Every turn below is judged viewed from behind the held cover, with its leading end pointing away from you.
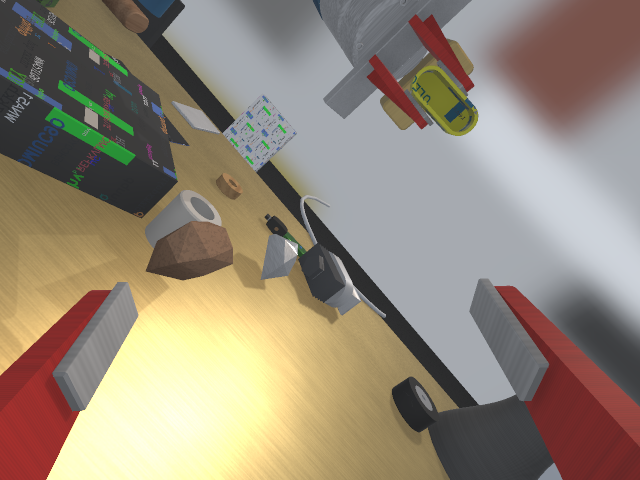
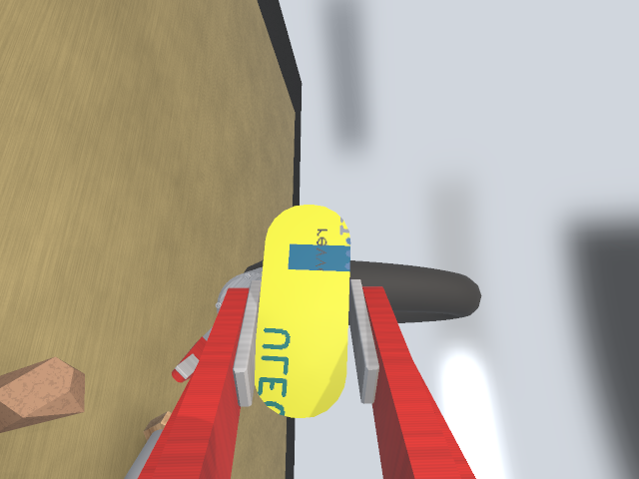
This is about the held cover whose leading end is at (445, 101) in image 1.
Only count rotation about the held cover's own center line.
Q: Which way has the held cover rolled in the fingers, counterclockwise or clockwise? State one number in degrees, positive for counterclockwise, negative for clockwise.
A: -3.9
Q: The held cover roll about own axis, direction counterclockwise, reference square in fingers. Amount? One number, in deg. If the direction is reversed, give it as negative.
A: -3.9
